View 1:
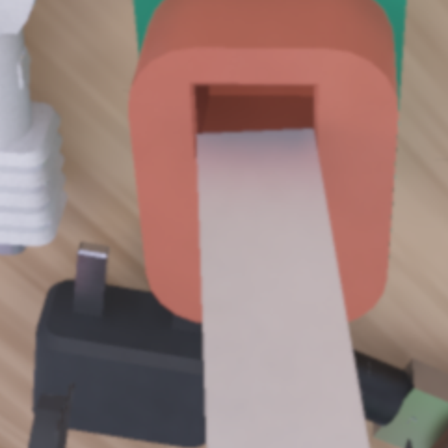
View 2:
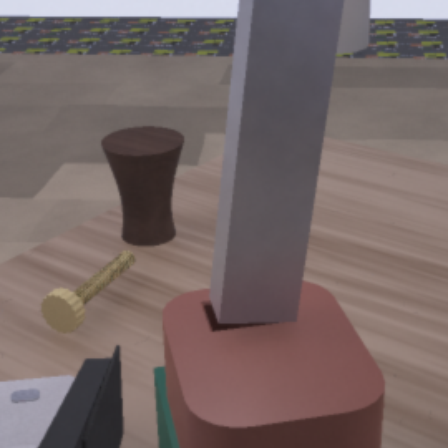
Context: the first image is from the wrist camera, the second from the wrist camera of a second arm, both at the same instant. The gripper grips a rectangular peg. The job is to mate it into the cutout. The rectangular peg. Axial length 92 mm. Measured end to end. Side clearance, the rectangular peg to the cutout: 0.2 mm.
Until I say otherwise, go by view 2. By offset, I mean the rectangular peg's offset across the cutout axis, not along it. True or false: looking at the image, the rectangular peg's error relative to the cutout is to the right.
True
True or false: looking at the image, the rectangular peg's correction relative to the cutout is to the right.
False
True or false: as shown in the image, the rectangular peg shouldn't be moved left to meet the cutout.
False
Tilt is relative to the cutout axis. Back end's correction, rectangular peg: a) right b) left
b
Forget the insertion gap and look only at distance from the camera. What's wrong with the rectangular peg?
Too close to the camera.
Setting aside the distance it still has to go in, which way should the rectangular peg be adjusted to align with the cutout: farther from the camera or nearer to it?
Farther
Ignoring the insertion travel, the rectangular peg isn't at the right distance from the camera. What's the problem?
It's too close to the camera.
